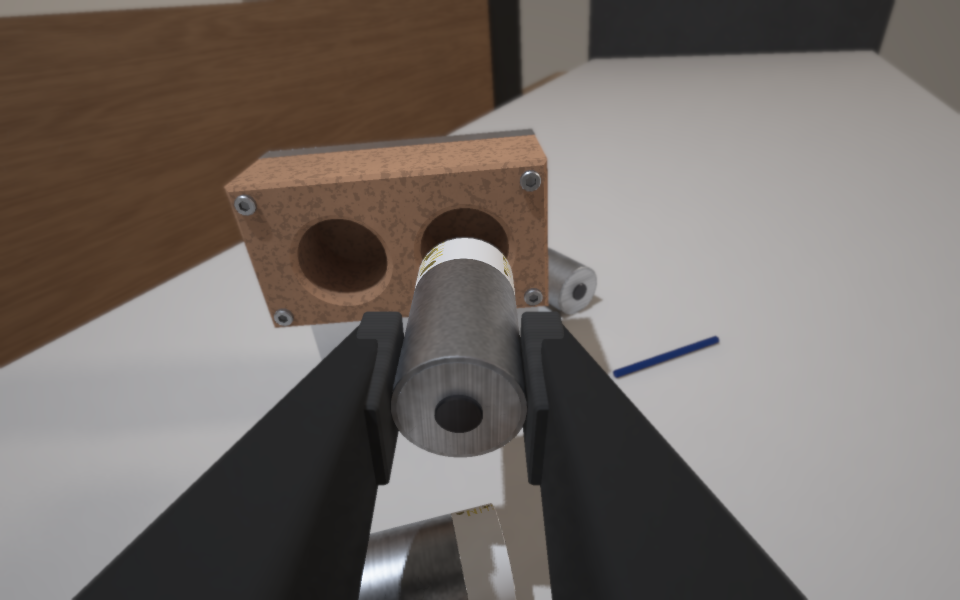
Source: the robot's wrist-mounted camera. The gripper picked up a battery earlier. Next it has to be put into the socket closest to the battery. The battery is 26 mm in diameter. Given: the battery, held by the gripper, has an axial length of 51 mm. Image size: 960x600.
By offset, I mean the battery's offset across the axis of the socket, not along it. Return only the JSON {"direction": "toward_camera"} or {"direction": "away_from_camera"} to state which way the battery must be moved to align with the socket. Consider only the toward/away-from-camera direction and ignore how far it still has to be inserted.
{"direction": "away_from_camera"}
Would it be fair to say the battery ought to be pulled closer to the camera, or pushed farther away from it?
pushed
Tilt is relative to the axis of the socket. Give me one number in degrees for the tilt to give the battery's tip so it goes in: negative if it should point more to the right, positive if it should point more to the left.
+2°
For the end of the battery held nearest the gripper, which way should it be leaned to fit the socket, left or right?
right
